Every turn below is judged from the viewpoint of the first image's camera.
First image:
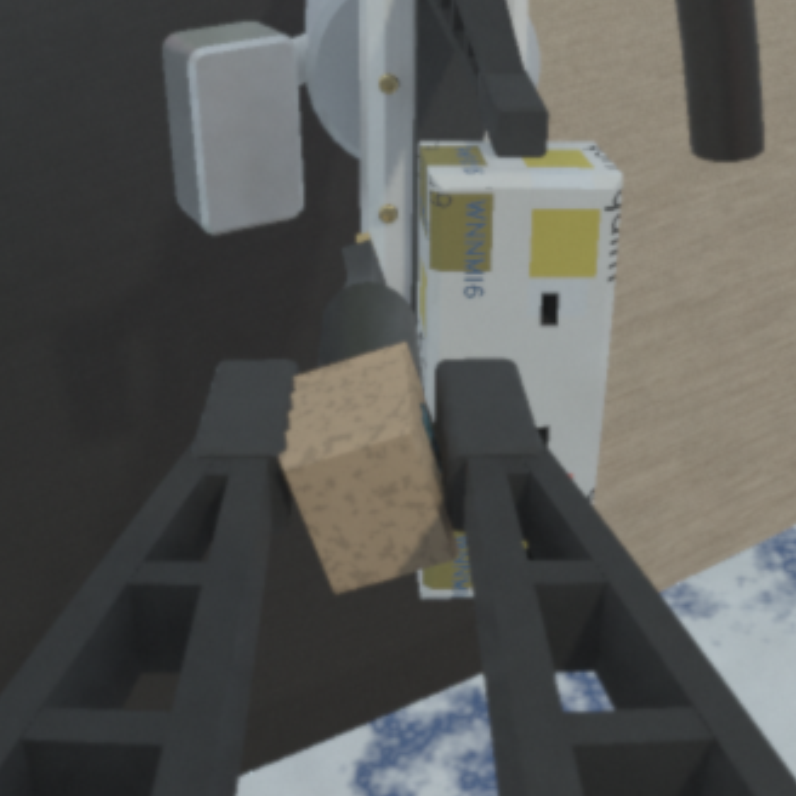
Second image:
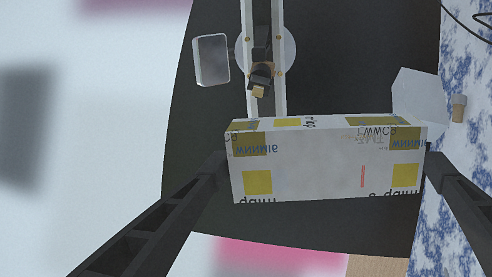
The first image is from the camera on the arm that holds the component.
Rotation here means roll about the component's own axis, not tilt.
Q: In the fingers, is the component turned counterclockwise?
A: yes

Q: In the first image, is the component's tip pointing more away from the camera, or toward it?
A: away
